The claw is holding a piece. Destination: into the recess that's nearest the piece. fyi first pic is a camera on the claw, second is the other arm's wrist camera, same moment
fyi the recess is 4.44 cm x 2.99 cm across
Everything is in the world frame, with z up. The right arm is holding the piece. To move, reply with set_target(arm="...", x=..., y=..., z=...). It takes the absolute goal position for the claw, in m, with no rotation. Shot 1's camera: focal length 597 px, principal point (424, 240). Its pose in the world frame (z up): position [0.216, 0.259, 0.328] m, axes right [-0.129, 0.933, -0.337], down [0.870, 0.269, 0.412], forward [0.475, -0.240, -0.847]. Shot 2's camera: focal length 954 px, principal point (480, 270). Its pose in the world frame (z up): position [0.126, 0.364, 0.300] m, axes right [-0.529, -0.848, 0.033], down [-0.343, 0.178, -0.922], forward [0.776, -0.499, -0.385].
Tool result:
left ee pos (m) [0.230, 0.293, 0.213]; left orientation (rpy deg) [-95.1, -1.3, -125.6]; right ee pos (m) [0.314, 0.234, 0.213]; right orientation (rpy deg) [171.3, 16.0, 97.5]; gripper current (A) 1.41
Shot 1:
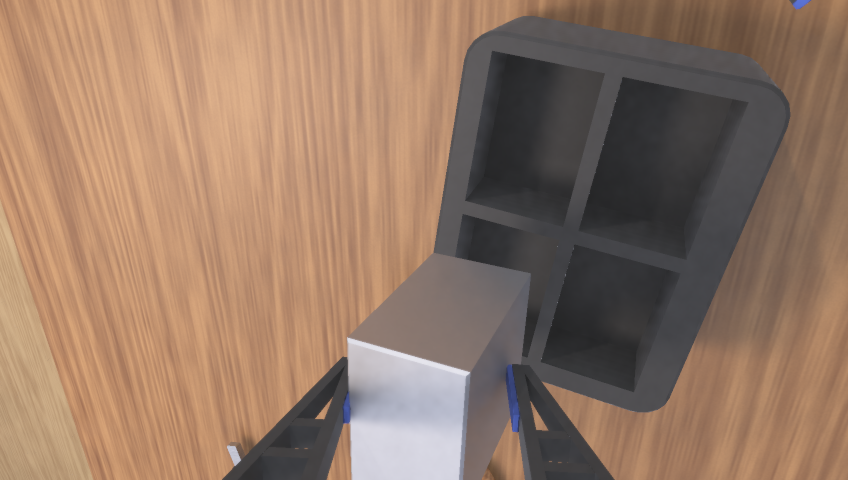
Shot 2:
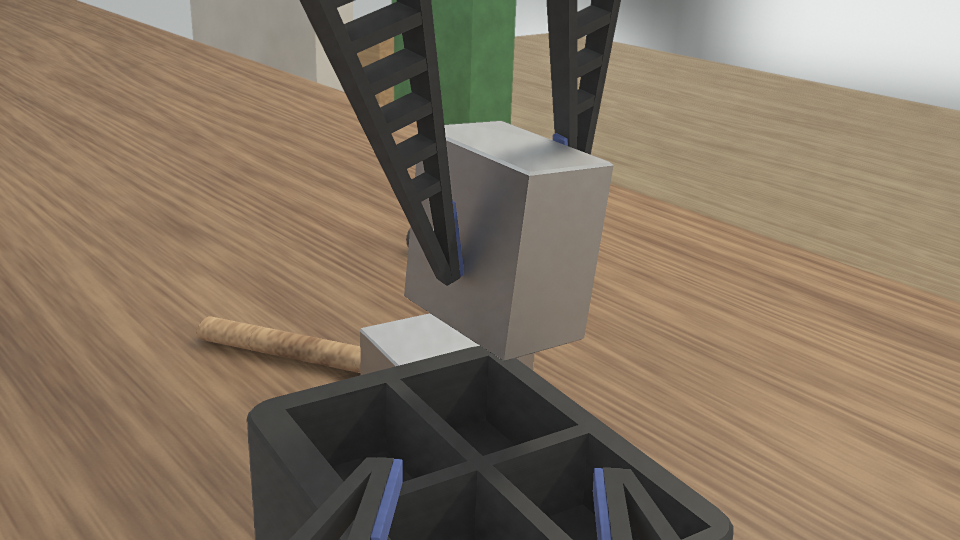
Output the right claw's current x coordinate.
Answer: 0.314
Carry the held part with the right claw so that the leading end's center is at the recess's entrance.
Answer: set_target(arm="right", x=0.315, y=0.234, z=0.187)
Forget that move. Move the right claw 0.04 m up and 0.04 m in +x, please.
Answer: set_target(arm="right", x=0.354, y=0.234, z=0.253)
